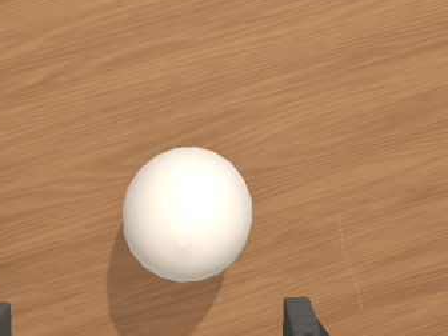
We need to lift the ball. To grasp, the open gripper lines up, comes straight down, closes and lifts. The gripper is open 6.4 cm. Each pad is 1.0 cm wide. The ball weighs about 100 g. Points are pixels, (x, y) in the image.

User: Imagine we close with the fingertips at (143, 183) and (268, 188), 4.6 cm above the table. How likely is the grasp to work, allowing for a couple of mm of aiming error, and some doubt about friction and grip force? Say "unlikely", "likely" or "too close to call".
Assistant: unlikely
